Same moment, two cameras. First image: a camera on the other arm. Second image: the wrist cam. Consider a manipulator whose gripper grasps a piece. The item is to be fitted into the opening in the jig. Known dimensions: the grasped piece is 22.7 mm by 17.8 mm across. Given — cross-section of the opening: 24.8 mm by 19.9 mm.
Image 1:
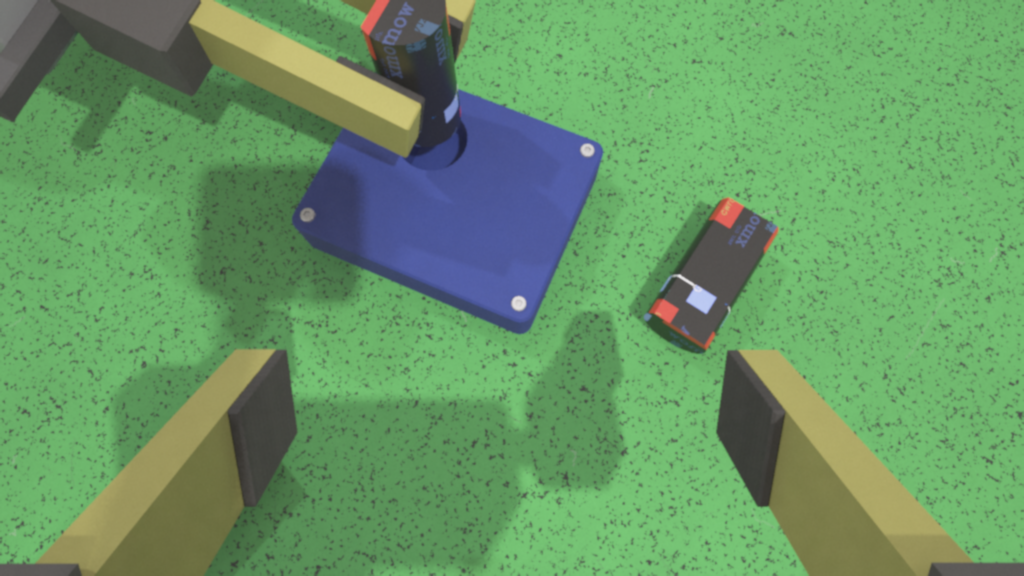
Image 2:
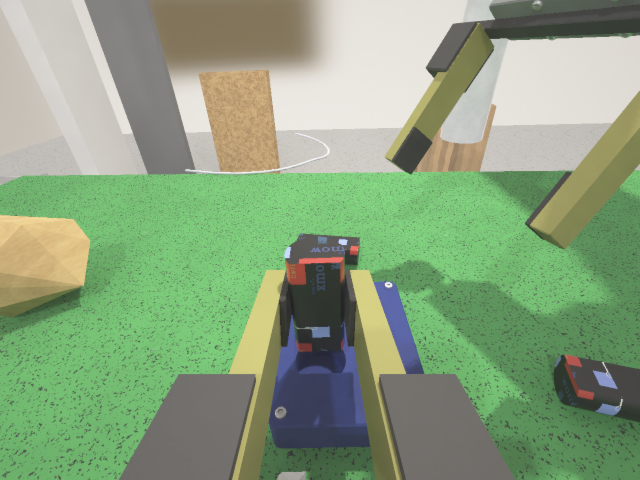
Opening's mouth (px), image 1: (432, 138)
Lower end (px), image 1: (426, 116)
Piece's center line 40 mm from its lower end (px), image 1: (406, 32)
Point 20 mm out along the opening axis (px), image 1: (424, 106)
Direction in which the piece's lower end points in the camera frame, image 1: [0.00, 0.29, 0.96]
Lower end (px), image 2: (320, 339)
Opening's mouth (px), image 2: (320, 359)
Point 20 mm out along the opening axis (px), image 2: (318, 332)
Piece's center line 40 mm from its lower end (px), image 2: (315, 272)
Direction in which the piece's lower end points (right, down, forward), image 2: [0.04, 0.84, 0.54]
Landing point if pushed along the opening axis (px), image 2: (321, 359)
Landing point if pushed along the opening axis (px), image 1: (432, 139)
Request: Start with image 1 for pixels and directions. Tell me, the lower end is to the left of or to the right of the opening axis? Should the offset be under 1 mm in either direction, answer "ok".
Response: ok
